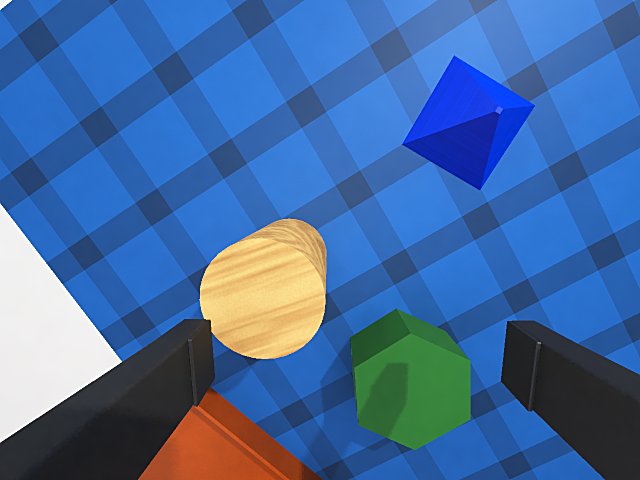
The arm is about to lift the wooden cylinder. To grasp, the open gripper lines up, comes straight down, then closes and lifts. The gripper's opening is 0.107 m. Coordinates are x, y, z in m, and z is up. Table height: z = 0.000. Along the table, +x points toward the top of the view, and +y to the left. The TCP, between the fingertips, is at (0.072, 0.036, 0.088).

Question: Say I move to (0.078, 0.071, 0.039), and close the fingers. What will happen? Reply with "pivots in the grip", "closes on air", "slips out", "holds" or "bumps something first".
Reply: holds

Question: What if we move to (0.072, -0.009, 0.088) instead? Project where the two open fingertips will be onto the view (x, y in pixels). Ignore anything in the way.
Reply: (331, 350) and (629, 353)

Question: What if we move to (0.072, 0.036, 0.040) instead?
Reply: (248, 301) and (448, 301)
